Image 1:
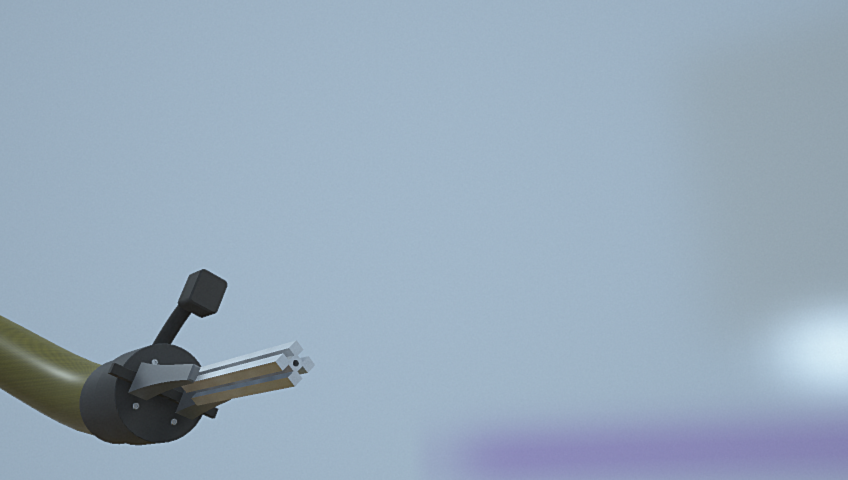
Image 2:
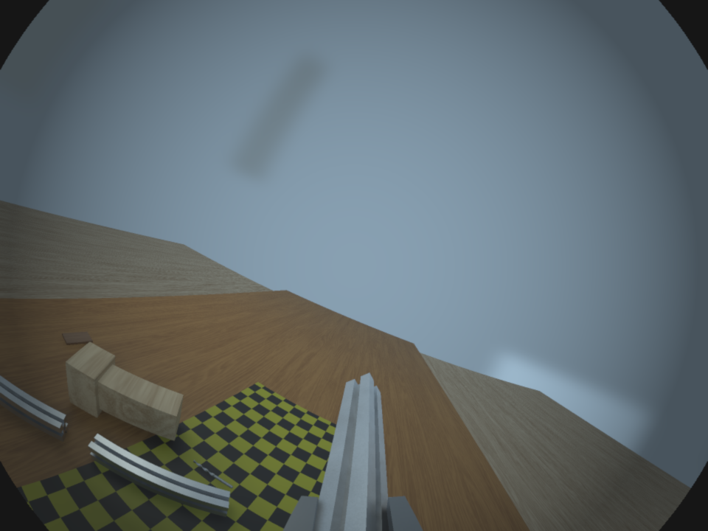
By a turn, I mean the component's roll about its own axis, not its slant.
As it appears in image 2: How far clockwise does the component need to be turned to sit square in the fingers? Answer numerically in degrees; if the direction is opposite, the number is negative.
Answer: 26.4

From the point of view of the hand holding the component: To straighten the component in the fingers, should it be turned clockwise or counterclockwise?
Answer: clockwise

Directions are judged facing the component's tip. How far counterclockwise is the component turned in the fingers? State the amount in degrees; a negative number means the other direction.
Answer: -26.4

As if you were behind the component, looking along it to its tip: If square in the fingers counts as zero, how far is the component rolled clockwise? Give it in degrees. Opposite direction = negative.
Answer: -26.4
